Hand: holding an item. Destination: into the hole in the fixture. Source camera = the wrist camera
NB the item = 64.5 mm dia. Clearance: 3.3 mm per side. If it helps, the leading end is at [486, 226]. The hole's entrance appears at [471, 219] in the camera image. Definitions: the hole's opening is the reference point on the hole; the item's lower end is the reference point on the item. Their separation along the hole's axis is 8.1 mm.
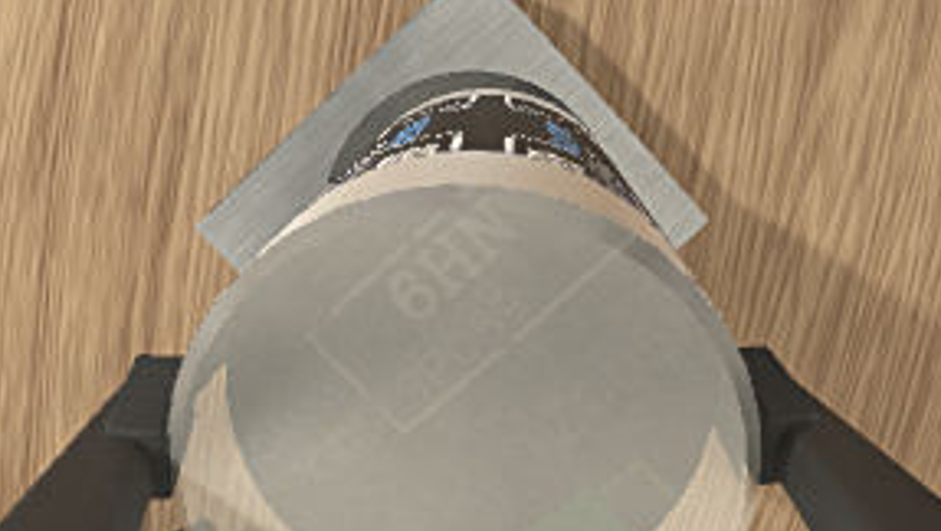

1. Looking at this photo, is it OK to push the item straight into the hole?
No. Swing the item's back end 8.0° right, pivoting on its leading end. Move the item 2.8 mm left. Then guide it straight in.
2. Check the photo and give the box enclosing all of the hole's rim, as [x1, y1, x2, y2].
[323, 71, 615, 357]
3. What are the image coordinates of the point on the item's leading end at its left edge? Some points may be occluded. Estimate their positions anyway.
[357, 223]
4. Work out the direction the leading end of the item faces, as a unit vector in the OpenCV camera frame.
[0.14, -0.10, 0.99]
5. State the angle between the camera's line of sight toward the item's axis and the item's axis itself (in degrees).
12.1
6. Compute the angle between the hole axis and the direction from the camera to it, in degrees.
13.3
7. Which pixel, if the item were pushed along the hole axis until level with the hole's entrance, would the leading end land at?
[482, 219]
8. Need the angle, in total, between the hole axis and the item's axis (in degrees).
8.0
